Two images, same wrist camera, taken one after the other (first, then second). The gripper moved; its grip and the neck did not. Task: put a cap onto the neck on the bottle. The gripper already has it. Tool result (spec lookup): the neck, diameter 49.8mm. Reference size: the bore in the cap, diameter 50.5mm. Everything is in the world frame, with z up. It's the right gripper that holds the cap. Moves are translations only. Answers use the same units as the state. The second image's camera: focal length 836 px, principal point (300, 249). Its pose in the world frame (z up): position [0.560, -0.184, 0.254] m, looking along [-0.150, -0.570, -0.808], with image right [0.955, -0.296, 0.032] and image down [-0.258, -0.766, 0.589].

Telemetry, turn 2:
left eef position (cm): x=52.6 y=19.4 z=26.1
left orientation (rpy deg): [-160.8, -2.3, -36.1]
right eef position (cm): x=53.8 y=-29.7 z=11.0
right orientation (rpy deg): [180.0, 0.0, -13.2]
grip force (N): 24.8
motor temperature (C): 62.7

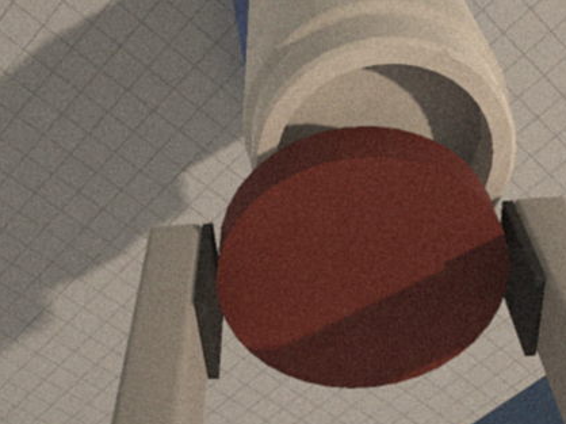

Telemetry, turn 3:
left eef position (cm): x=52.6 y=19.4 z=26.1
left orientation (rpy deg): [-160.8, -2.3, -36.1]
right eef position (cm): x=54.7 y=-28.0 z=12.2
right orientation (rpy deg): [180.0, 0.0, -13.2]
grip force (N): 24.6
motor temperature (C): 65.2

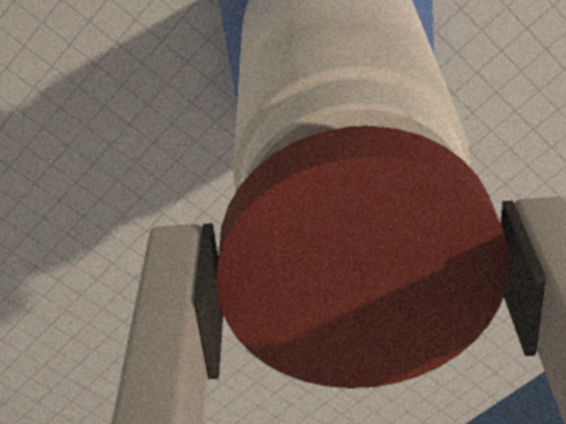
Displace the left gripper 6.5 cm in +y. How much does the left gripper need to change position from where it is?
x=0.0 y=6.5 z=0.0

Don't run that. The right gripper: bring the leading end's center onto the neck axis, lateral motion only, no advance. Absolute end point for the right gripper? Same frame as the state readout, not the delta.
x=54.8 y=-28.1 z=12.2
